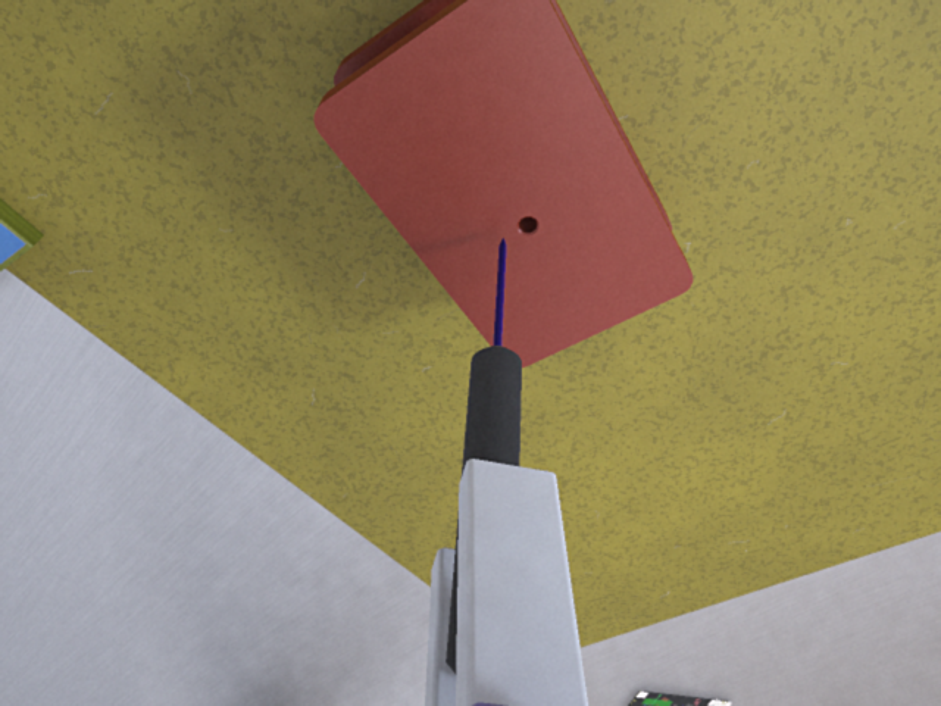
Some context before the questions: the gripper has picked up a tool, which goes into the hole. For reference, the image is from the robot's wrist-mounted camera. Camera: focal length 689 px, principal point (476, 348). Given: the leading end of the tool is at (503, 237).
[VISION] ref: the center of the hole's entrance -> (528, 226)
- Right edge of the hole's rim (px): (537, 225)
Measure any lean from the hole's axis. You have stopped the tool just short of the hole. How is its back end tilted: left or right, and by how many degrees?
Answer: Left, 4°
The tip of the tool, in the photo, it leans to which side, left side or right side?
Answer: right
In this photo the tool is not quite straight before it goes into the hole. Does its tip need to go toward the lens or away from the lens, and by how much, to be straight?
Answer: Away from the lens, 11°
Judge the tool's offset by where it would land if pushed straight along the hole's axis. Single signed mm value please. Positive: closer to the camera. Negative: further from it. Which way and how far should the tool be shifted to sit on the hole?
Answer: 1.1
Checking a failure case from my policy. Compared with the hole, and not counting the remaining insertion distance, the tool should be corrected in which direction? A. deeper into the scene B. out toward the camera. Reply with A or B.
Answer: B
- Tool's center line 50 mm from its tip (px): (493, 419)
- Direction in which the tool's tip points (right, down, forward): [0.06, -0.77, 0.63]
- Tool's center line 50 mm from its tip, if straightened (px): (509, 383)
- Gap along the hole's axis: 2.6 mm
